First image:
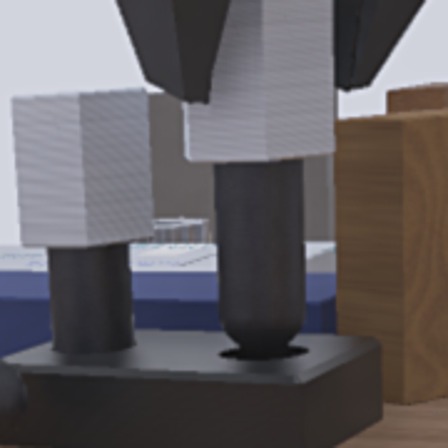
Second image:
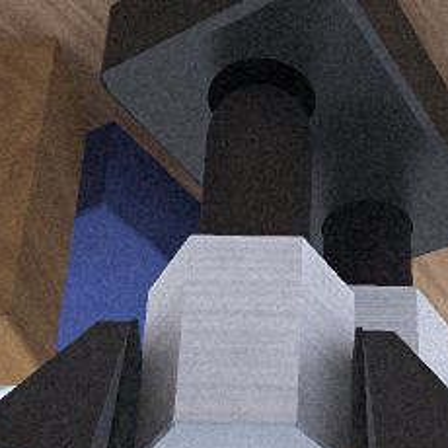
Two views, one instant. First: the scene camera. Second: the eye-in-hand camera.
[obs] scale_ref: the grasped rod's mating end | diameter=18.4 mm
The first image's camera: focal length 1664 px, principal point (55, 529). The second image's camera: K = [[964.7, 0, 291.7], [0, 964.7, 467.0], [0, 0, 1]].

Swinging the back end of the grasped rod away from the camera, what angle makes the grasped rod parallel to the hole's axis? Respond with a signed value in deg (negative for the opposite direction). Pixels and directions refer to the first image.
0
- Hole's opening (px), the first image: (263, 352)
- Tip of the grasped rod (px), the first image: (263, 351)
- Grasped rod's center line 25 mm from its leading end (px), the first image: (260, 231)
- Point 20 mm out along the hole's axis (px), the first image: (260, 256)
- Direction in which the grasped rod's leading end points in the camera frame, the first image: [0.06, 0.96, 0.27]
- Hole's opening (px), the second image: (261, 101)
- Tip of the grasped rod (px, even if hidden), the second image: (262, 101)
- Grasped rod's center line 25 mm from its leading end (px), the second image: (255, 214)
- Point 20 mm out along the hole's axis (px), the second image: (257, 190)
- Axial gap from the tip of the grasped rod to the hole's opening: 0.2 mm
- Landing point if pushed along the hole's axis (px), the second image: (262, 101)
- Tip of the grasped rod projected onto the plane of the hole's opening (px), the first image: (263, 352)
